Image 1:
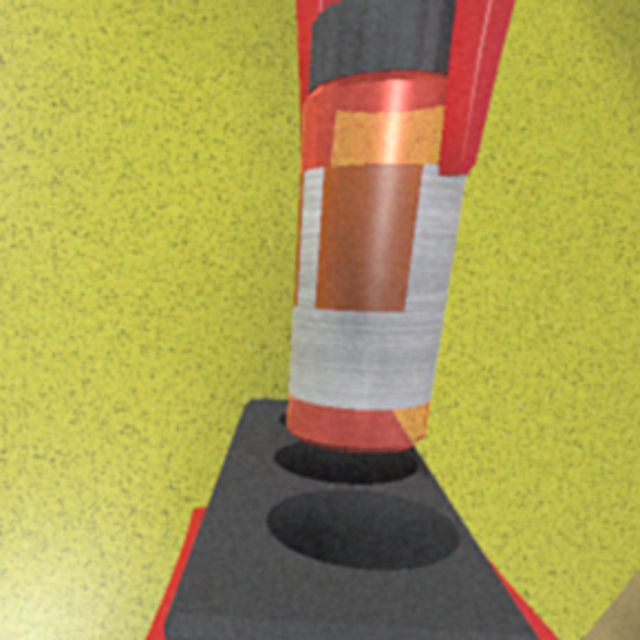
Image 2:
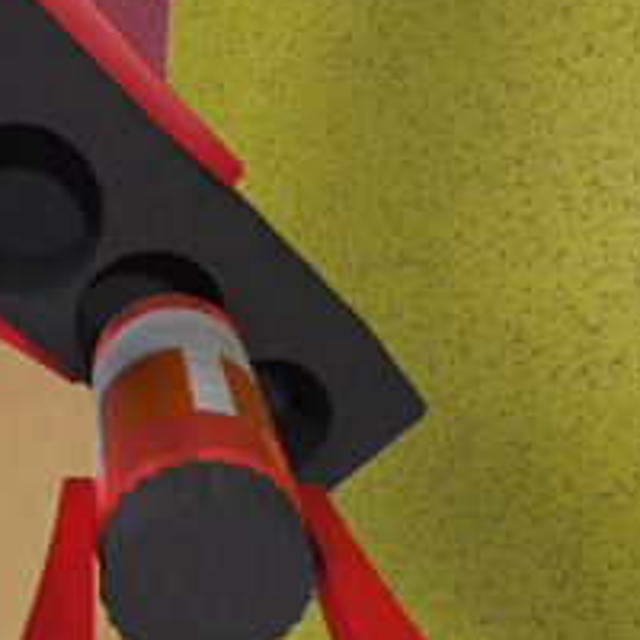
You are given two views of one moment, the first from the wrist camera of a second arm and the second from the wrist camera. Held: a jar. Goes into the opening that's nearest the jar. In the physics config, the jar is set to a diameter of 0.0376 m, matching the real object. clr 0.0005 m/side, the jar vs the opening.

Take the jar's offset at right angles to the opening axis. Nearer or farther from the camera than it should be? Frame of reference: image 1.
farther

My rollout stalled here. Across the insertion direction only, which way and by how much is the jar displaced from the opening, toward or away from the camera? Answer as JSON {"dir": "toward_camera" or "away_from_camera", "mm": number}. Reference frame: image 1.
{"dir": "away_from_camera", "mm": 9}

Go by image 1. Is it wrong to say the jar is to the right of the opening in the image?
No

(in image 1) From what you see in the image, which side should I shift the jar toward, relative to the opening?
The left
